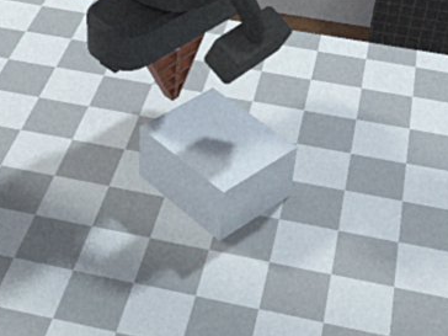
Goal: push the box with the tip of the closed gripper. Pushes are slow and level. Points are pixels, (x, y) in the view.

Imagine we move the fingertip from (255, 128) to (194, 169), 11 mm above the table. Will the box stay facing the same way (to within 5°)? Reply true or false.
false
